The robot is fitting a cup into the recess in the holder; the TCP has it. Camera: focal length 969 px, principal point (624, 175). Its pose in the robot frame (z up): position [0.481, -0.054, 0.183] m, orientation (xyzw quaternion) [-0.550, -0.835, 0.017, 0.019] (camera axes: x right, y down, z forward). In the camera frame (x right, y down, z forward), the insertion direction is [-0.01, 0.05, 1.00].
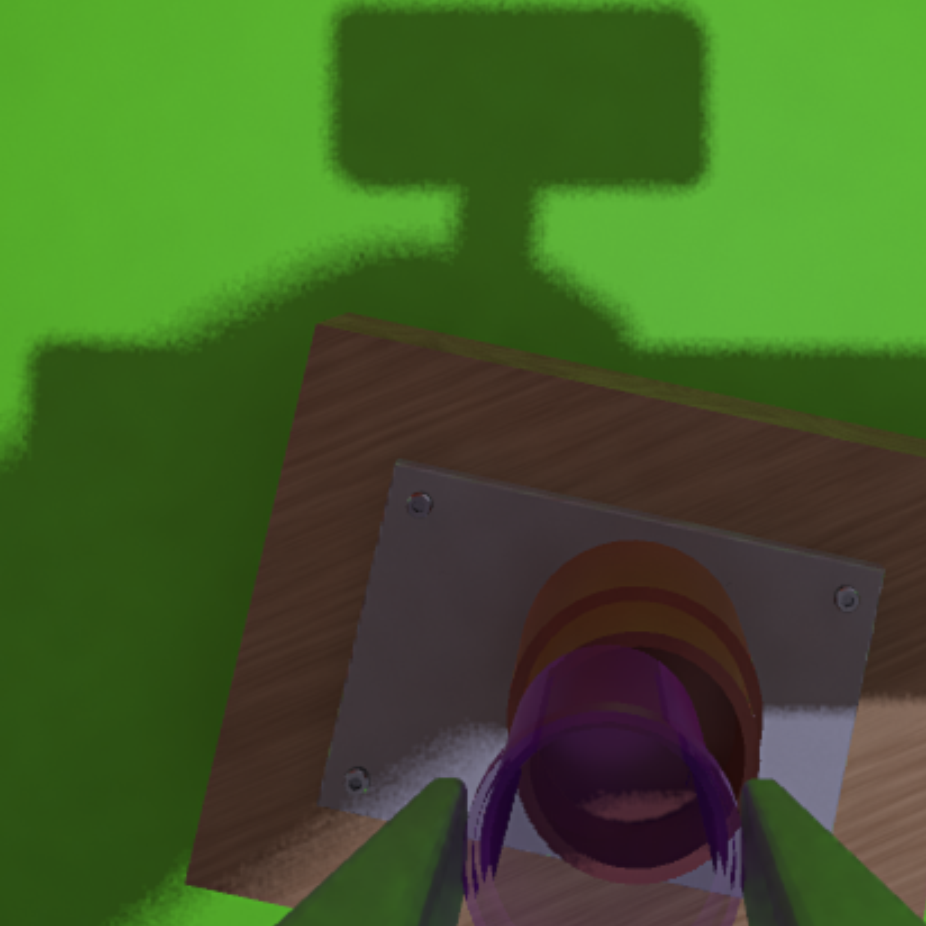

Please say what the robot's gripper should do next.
Tilt the cup's rear end 2.2° farther from the camera, pivoting on its leading end. Move the cup 3.9 mm right and 6.3 mm farther from the camera. Then slide it straight in.
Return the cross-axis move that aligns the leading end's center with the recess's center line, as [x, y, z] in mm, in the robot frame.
[4.1, 6.1, 0.0]
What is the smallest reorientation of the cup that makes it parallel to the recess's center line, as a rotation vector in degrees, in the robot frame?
[-1, 2, 0]
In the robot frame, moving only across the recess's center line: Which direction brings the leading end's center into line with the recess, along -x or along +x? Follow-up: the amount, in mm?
+x, 4.1 mm
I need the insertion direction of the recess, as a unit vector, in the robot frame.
[0.00, 0.00, -1.00]
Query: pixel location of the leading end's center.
(605, 742)
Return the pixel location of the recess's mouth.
(637, 757)
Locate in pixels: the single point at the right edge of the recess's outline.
(745, 754)
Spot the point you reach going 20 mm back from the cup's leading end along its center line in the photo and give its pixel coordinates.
(604, 841)
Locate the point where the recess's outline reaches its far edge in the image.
(639, 868)
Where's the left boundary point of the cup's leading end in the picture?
(511, 745)
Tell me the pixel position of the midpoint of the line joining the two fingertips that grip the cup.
(604, 833)
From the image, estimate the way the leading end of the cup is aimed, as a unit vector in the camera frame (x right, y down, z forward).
[-0.01, 0.09, 1.00]
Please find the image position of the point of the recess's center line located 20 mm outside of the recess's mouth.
(641, 858)
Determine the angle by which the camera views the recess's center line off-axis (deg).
28.2°
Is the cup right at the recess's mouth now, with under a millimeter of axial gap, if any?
no
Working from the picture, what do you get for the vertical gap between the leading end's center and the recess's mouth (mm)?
8.4 mm
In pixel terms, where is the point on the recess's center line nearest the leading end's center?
(638, 795)
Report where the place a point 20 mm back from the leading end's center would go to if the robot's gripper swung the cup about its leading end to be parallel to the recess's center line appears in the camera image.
(604, 849)
